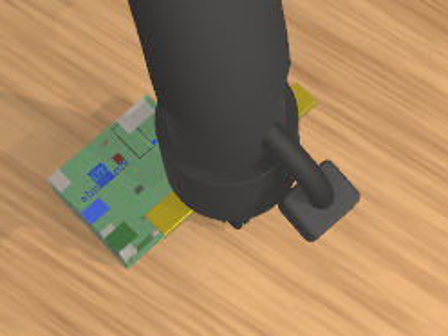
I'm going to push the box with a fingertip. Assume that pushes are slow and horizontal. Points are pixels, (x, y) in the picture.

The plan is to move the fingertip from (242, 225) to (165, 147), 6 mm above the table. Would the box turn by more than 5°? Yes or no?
Yes
